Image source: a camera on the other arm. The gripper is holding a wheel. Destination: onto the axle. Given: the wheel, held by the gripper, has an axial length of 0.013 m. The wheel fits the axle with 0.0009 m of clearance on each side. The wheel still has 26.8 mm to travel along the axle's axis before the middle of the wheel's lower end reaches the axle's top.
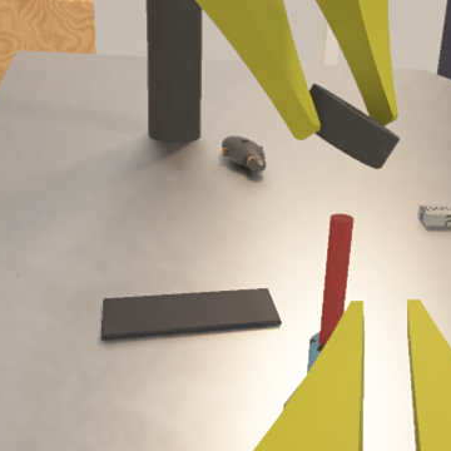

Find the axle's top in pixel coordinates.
(342, 217)

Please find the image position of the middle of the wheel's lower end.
(337, 142)

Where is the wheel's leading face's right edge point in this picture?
(380, 169)

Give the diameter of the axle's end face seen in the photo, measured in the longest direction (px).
24 px

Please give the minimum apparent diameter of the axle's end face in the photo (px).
9 px

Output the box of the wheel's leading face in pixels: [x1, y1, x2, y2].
[293, 114, 379, 170]

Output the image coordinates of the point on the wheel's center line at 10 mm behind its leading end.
(352, 118)

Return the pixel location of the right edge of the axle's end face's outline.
(353, 219)

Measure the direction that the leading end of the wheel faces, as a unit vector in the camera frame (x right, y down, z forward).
[-0.54, 0.83, 0.16]

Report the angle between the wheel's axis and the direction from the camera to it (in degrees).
84°

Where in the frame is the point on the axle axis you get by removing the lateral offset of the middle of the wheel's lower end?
(349, 147)

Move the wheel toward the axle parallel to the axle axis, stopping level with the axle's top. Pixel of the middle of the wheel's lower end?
(331, 212)

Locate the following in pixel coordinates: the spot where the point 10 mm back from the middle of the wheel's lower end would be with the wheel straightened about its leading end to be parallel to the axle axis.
(340, 115)

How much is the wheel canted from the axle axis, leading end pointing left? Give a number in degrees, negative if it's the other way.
27

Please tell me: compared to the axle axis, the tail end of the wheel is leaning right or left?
right

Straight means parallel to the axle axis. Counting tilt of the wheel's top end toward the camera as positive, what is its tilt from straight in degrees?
-8°

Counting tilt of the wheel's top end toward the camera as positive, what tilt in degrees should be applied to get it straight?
8°

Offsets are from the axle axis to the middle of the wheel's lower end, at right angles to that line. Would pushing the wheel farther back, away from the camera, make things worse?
Yes

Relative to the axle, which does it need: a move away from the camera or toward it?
toward

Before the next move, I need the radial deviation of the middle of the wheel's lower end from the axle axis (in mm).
7 mm
